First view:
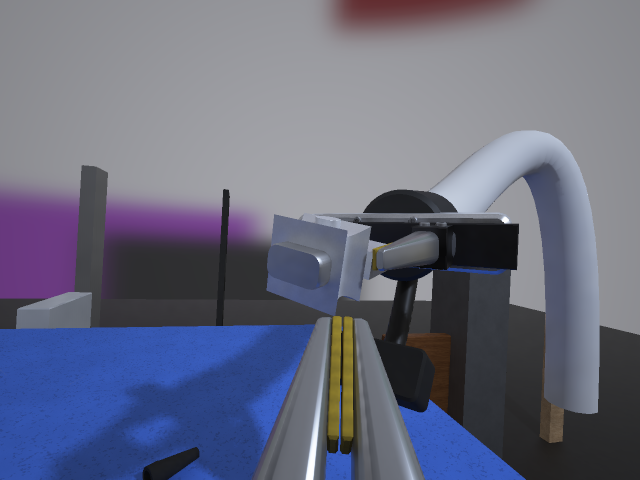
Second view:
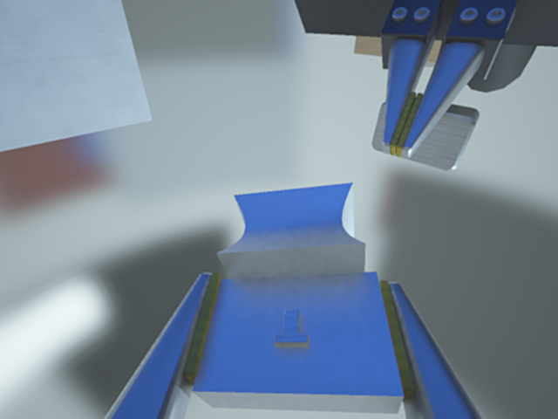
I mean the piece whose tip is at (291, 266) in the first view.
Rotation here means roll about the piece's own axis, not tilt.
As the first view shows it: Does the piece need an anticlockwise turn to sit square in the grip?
yes
